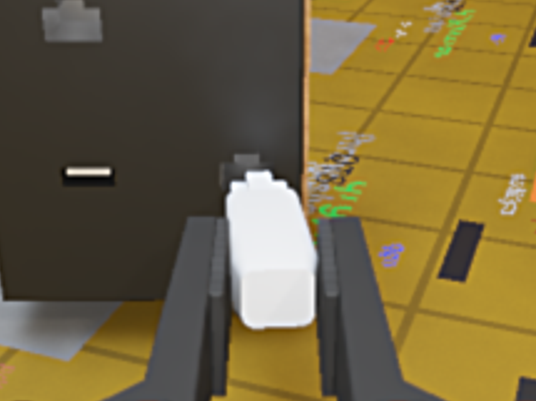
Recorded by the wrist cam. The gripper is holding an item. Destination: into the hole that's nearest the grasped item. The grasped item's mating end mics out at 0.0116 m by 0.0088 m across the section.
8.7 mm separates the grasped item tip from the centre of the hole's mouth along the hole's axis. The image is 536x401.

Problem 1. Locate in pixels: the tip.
[258, 196]
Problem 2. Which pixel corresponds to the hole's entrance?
[247, 176]
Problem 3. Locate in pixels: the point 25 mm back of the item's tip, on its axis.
[265, 234]
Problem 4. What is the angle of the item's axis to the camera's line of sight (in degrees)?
18
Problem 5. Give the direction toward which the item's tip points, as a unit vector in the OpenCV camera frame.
[-0.07, -0.31, 0.95]
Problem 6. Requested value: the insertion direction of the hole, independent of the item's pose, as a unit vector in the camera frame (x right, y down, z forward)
[0.00, -0.46, 0.89]
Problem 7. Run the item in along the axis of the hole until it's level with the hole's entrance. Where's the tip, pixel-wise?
[258, 179]
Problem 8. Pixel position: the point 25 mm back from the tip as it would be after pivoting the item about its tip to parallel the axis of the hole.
[256, 253]
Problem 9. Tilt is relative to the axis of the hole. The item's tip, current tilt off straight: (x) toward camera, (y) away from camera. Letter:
y
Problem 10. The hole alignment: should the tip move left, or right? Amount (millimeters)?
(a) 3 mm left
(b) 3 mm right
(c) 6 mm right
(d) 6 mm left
a
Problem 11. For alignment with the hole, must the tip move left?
Yes
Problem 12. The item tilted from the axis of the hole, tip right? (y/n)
No
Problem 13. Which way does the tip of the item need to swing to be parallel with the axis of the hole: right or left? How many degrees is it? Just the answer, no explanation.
4° right
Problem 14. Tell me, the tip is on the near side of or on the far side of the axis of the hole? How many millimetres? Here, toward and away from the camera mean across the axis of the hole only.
0 mm
